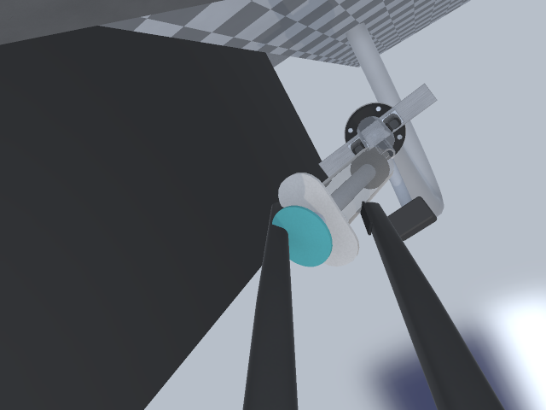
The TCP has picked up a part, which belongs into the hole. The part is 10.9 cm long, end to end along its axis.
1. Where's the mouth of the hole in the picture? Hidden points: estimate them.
(388, 154)

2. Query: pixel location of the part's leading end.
(385, 154)

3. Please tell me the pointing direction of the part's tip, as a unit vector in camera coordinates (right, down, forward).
[0.55, -0.41, 0.73]

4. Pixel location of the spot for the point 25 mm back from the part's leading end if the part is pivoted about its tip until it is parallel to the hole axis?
(397, 170)

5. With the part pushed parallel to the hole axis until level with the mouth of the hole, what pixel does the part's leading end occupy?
(384, 152)

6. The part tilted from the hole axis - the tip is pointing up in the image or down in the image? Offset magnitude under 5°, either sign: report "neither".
neither

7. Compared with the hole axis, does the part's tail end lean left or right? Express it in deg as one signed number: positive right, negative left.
-32.8

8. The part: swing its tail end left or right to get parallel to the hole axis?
Right

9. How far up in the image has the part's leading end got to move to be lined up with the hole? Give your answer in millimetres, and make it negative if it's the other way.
-1.2

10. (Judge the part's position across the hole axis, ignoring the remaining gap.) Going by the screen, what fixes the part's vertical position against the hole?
Bring it lower
